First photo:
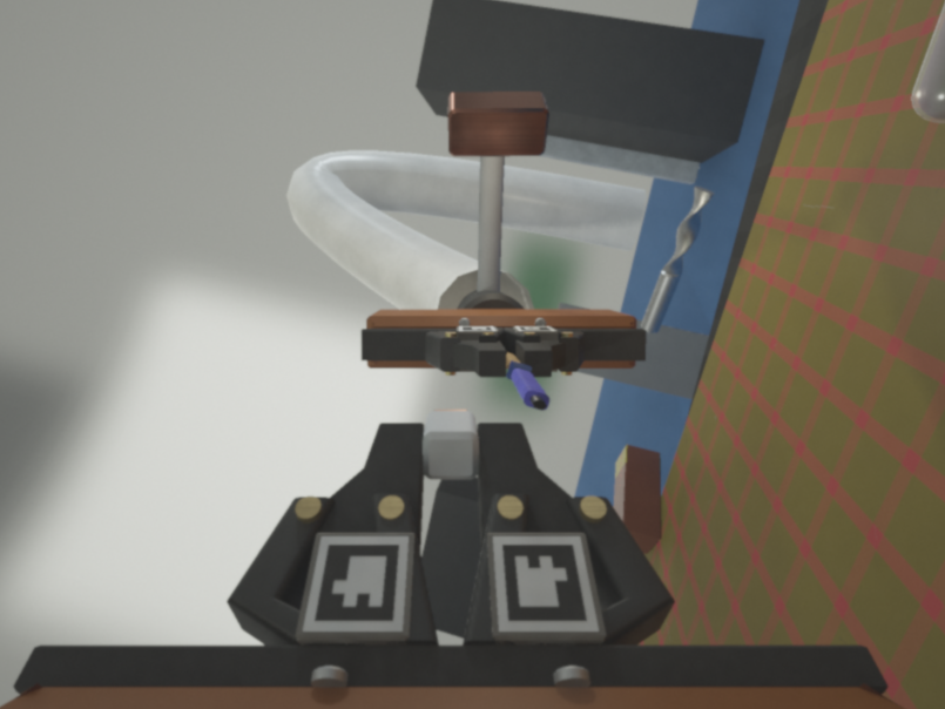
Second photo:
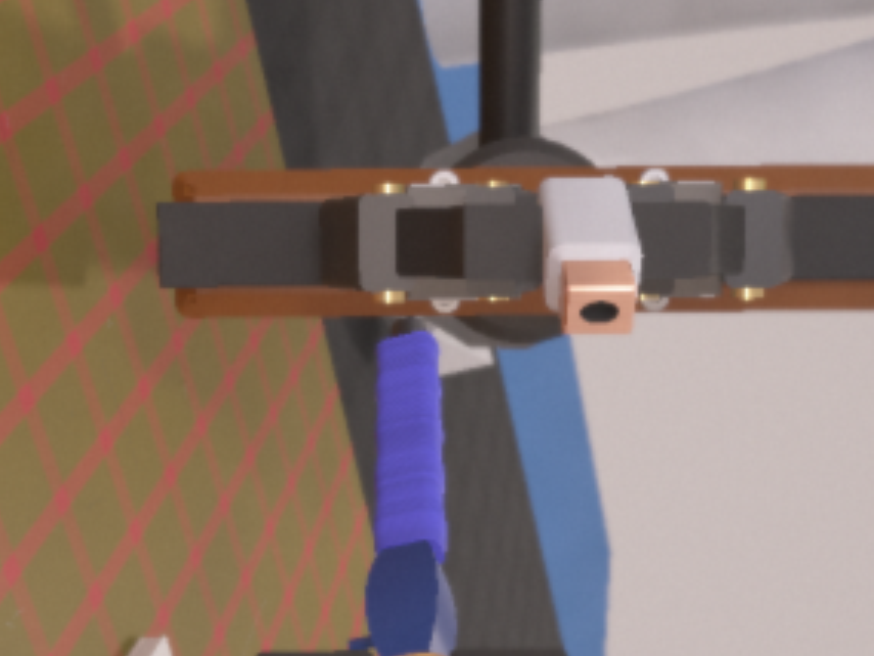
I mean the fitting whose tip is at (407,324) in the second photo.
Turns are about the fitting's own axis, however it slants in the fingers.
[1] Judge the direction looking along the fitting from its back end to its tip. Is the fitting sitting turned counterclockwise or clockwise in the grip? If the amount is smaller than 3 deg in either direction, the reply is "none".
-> Counterclockwise
